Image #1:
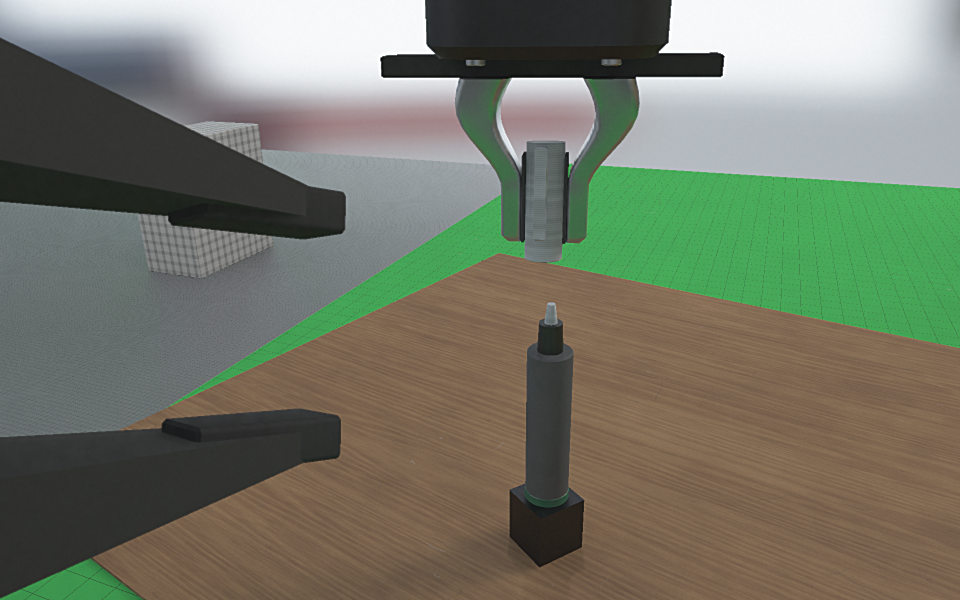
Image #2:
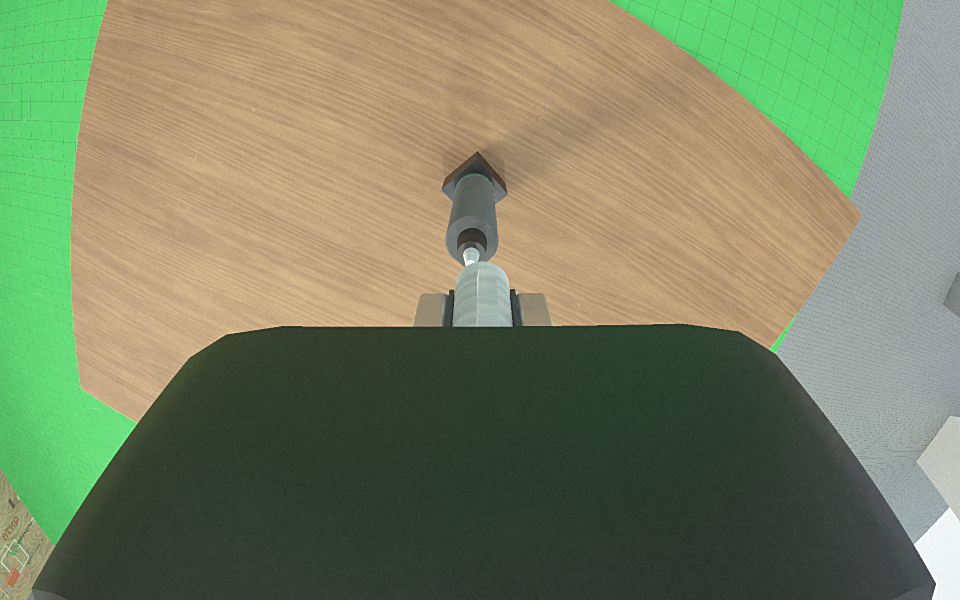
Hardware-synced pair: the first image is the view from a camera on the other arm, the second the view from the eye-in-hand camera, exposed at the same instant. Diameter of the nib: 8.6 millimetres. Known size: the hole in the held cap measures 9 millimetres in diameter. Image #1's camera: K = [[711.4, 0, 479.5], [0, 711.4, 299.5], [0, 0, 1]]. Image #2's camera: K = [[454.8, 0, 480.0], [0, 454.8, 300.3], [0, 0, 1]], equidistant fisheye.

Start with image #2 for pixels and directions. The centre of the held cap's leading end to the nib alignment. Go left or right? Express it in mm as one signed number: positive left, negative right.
3
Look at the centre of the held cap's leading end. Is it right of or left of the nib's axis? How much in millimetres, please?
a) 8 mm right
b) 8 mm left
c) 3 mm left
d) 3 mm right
d
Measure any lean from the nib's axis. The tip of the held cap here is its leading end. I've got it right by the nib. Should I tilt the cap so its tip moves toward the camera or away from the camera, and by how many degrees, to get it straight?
Tip away from the camera, 5°
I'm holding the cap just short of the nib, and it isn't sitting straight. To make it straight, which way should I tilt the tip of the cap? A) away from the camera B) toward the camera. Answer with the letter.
A
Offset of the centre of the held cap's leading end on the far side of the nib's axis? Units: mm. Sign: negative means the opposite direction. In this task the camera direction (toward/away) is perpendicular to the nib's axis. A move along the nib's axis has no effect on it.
-2
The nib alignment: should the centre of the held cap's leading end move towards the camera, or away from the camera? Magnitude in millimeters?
away, 2 mm
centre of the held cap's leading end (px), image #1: (543, 258)
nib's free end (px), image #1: (551, 303)
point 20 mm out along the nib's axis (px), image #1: (553, 243)
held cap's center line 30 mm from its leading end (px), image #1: (545, 159)
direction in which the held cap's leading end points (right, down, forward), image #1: [0.00, 0.96, 0.29]
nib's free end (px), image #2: (470, 264)
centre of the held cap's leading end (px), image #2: (482, 284)
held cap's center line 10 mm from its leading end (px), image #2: (482, 310)
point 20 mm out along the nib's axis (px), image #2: (468, 302)
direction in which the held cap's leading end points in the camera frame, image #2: [0.00, -0.55, 0.83]
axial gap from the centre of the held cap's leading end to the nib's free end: 16 mm
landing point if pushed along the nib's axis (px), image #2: (481, 256)
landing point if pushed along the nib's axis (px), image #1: (542, 306)
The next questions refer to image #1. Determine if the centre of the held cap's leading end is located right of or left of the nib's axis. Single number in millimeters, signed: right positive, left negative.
-3
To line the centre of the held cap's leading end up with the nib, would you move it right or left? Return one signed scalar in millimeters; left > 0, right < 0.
-3
